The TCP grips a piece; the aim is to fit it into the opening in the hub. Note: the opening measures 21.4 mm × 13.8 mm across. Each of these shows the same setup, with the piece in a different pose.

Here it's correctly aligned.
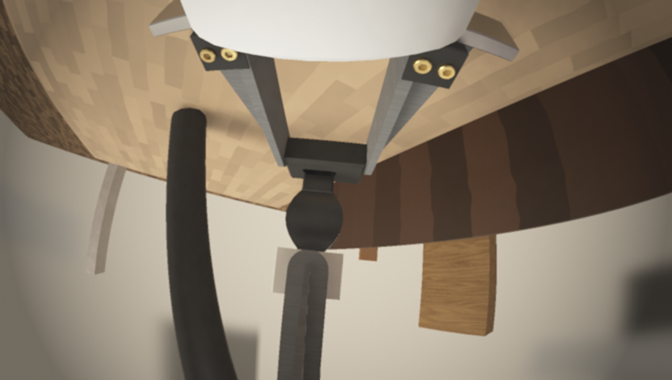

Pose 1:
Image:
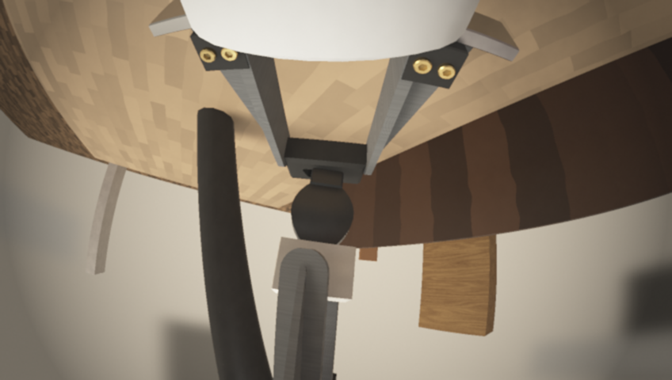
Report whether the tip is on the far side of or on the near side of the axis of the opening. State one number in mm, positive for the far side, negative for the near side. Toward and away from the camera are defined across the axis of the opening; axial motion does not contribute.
-7
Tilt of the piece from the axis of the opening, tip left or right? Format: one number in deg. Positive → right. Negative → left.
2
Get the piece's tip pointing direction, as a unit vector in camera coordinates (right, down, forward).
[0.10, -0.86, 0.51]

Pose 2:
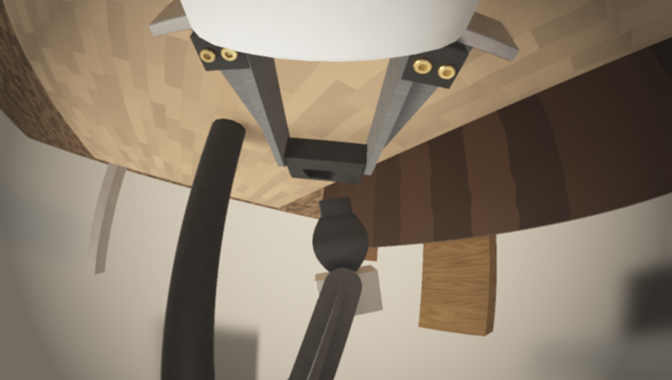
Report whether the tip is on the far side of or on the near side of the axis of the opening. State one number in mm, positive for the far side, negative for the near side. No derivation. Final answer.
0
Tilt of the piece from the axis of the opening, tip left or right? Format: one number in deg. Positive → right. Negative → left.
-14
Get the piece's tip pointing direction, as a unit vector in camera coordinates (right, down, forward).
[-0.15, -0.98, 0.13]

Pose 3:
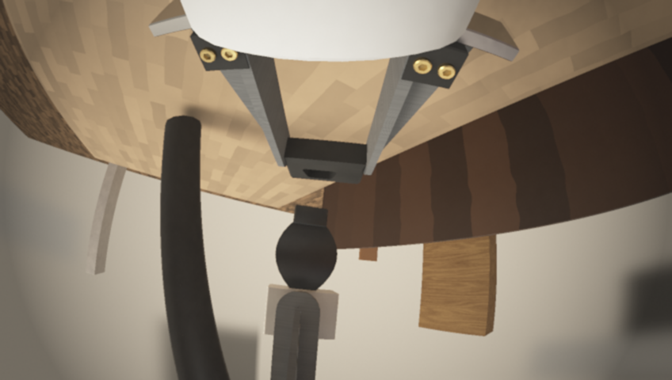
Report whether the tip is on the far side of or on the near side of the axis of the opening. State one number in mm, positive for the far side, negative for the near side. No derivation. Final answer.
-6
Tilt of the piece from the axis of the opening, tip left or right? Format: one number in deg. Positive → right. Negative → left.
0
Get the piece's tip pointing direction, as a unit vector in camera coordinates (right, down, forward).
[0.09, -0.94, 0.32]

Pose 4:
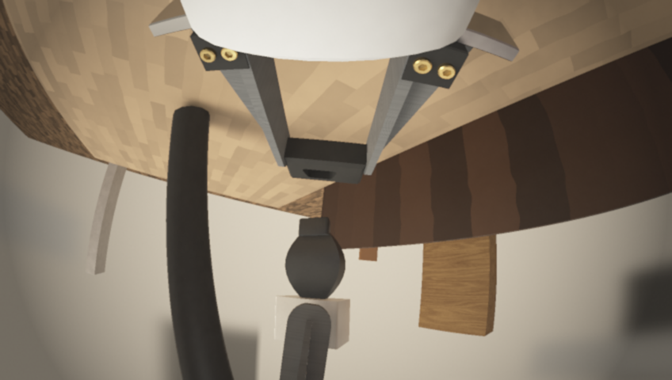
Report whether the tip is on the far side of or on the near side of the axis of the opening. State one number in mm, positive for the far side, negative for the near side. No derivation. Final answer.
-1
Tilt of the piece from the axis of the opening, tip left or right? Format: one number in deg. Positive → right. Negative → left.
-3
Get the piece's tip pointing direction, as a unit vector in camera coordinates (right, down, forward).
[0.03, -0.93, 0.37]
